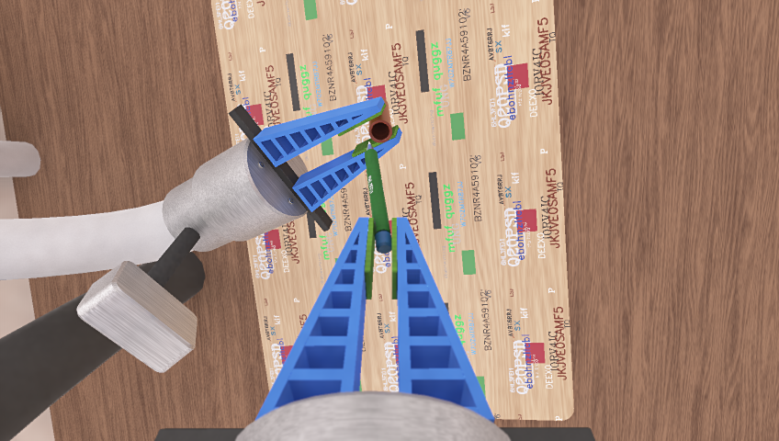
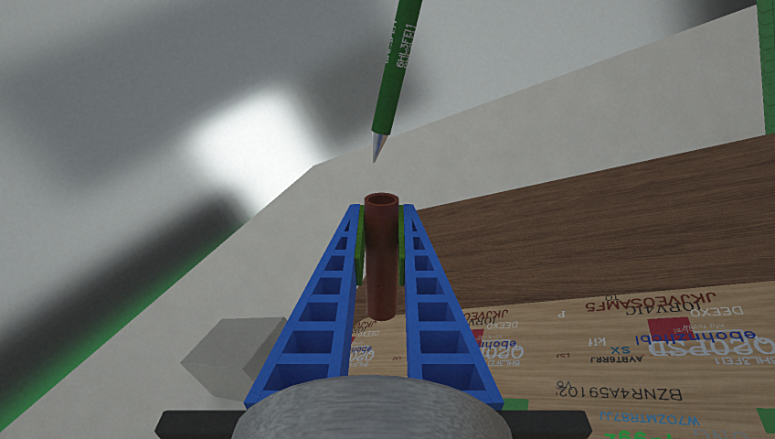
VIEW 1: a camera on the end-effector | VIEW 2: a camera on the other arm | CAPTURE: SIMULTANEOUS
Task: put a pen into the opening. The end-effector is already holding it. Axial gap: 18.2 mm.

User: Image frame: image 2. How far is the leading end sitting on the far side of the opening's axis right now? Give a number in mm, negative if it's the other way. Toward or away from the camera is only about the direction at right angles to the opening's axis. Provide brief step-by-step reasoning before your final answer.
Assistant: Image 2: leading end at (373, 162), opening at (381, 198)
Image 1: leading end at (369, 142), opening at (380, 131)
Let g be the gap along the axis, d the offset away from image 2's camera, and s the offset to the right in image 2
s ≈ -3.2 mm
In image 2 it looks 14.4 mm out along the axis: 0.93 g + 0.38 d = 14.4
In image 1 it looks -7.2 mm across the axis (right is positive): 0.87 d + 0.49 s = -7.2
Solving: g = 18.1 mm, d = -6.5 mm
=> -6.5
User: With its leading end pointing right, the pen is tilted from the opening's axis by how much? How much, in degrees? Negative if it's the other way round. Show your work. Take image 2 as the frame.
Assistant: Leading end at (373, 162)
50 mm back along its center line: (405, 24)
If it were straight, that would be at (372, 20)
The difference has a component of 32.5 px right
At about 2.94 px/mm, that's 32.5 / 2.94 = 11.1 mm
Its back end leans asin(11.1 / 50) = 13° that way, so its leading end points left
=> -13
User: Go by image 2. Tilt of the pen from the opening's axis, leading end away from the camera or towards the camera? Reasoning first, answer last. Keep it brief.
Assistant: If it were straight, the pen would be seen about 73° from end-on
It's seen about 71° from end-on
Its back end leans 73 - 71 = 2° towards the camera, so its leading end points away from the camera
=> Away
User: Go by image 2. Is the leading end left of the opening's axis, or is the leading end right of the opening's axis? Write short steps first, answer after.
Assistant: Leading end at (373, 162), opening at (381, 198)
Gap along the axis ≈ 18.2 mm
Pushed straight in, it lands at (374, 204)
Its miss has a component of 7.5 px left
Scale that way ≈ 2.35 px/mm
Offset = 7.5 / 2.35 = 3.2 mm
=> Left
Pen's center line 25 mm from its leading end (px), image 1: (372, 166)
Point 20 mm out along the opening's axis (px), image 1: (381, 142)
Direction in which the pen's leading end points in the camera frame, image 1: [-0.13, -0.69, 0.72]
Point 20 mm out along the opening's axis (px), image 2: (381, 153)
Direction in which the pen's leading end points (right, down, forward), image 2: [-0.23, 0.86, 0.45]
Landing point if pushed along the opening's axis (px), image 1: (369, 132)
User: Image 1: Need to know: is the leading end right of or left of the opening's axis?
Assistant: Left
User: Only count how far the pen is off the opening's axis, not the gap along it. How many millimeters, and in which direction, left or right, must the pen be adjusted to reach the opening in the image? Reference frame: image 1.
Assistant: 7.1 mm, right
